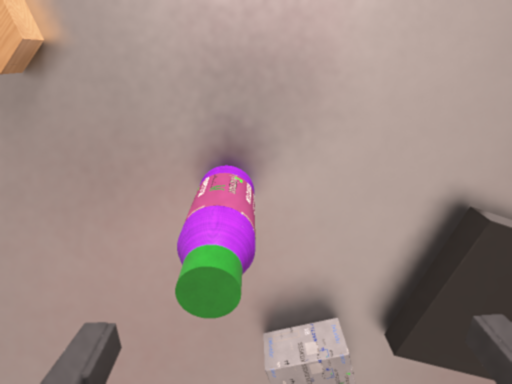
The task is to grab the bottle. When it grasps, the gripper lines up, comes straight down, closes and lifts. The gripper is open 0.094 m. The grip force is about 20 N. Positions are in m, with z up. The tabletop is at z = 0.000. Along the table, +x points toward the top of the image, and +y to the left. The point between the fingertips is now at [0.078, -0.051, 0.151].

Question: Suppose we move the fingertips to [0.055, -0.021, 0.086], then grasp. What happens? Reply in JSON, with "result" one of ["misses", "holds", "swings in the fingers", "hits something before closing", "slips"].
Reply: {"result": "holds"}

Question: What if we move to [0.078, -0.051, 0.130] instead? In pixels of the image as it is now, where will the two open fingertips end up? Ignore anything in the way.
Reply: [144, 281] and [427, 276]

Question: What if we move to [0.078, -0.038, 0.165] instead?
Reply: [39, 383] and [448, 375]

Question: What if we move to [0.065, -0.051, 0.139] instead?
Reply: [140, 333] and [434, 327]

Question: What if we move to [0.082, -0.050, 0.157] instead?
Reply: [104, 338] and [482, 331]
